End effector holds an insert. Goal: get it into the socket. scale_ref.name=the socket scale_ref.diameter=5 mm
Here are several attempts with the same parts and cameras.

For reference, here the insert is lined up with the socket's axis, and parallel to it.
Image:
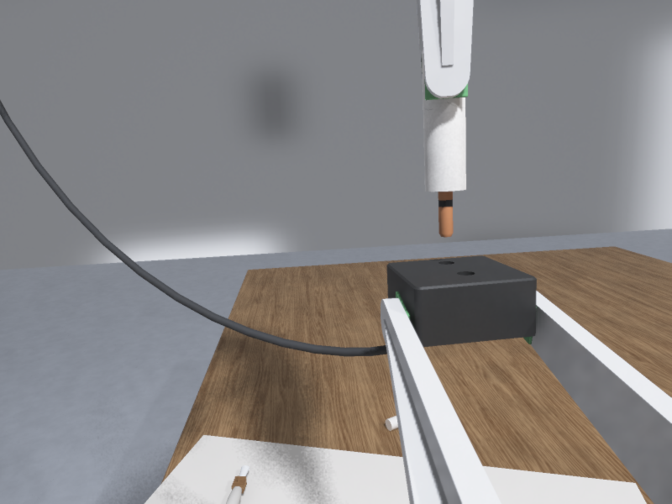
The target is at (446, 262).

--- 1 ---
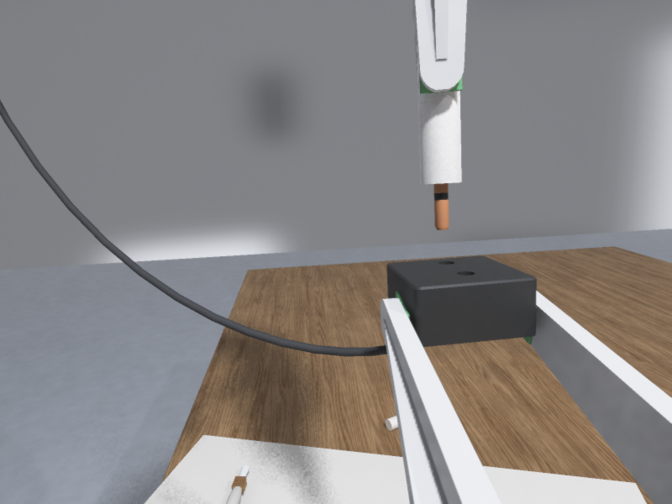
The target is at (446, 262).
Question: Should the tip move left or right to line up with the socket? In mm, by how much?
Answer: 1.2 mm right
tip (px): (442, 229)
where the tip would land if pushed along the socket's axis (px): (442, 262)
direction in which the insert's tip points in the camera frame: [0.05, 0.99, 0.13]

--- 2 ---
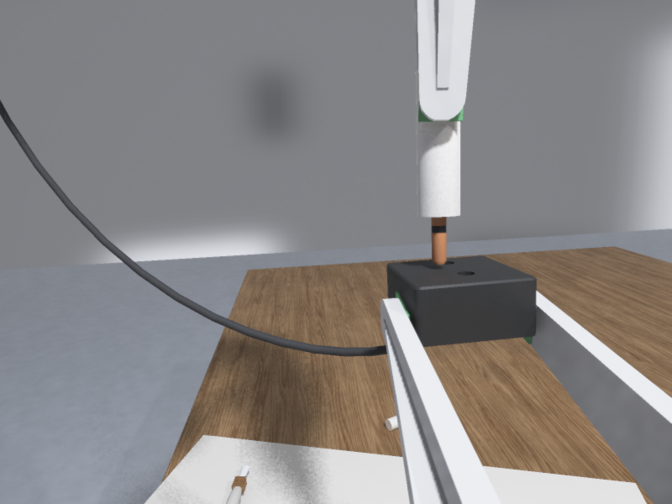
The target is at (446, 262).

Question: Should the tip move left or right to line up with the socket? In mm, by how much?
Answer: 2.2 mm right
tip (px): (439, 263)
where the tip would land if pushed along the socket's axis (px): (439, 269)
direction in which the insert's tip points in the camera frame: [0.04, 0.99, 0.14]

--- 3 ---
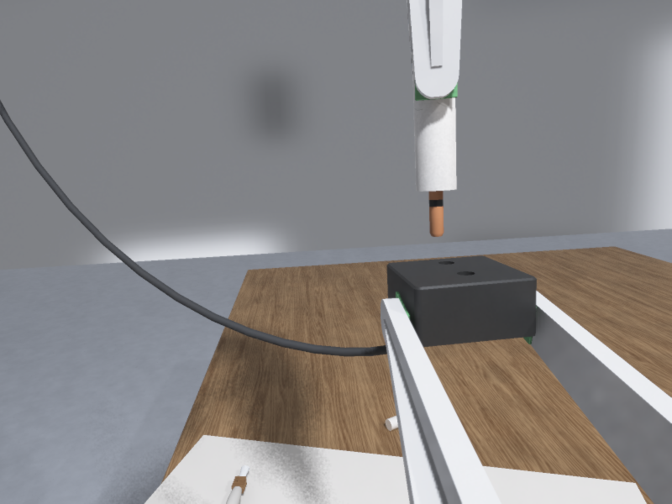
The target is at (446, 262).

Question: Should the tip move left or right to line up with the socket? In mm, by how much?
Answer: 2.8 mm right
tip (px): (436, 236)
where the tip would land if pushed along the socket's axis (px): (437, 262)
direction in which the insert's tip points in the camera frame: [0.05, 0.99, 0.16]

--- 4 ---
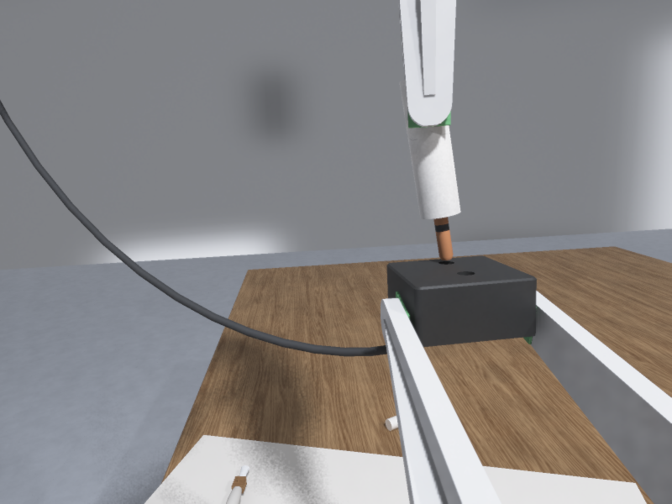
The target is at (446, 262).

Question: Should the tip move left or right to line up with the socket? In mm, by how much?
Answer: 0.1 mm left
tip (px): (446, 259)
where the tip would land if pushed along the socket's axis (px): (446, 262)
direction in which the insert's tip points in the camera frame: [0.19, 0.96, 0.20]
